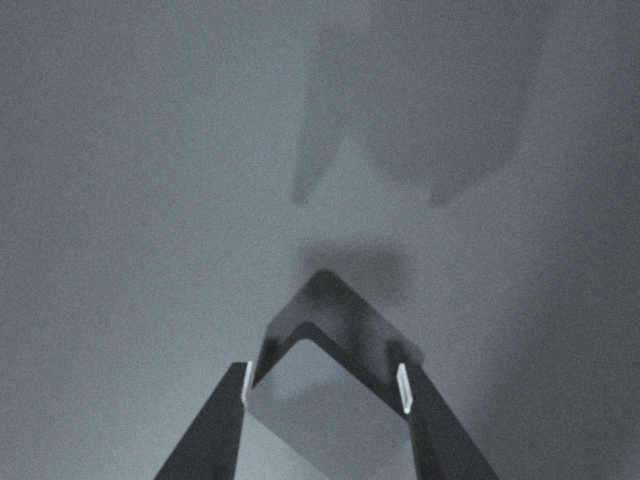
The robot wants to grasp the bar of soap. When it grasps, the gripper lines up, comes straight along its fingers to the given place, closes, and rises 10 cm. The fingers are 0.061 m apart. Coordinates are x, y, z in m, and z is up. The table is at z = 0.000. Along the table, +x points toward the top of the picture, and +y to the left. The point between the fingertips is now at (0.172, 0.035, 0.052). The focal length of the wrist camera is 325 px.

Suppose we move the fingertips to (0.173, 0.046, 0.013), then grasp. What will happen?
It slips out of the fingers as they lift.

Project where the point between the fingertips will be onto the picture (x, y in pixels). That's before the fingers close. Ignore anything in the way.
(305, 328)

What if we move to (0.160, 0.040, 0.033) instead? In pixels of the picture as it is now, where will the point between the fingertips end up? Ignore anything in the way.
(315, 371)

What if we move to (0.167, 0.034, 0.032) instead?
(327, 357)
